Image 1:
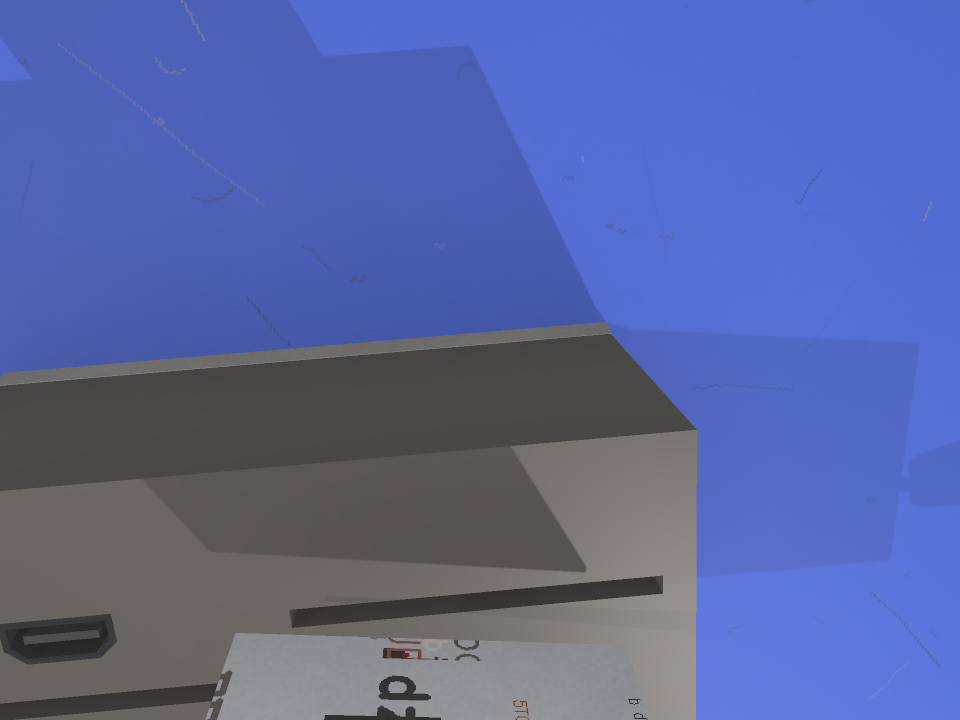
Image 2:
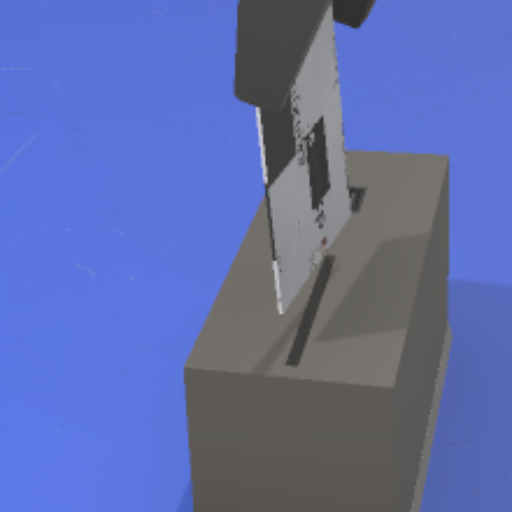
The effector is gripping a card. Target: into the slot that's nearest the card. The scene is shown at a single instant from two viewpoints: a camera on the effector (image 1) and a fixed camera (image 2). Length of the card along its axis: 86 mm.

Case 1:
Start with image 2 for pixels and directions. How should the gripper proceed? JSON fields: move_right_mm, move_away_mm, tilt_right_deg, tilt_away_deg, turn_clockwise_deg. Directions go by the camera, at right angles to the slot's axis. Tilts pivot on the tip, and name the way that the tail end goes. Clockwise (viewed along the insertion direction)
{"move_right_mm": -1.6, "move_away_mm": -6.4, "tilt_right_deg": 3, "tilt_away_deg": 0, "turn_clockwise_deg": -9}
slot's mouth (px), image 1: [477, 601]
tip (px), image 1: [433, 640]
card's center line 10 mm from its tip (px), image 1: [434, 692]
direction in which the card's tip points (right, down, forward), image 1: [-0.05, -0.34, 0.94]
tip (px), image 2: [317, 262]
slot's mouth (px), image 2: [312, 307]
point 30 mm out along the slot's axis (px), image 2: [308, 200]
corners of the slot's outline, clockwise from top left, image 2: [325, 254], [336, 255], [297, 366], [285, 365]
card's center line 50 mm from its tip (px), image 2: [298, 80]
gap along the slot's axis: 9.3 mm
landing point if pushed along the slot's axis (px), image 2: [318, 294]
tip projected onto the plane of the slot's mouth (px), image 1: [433, 603]
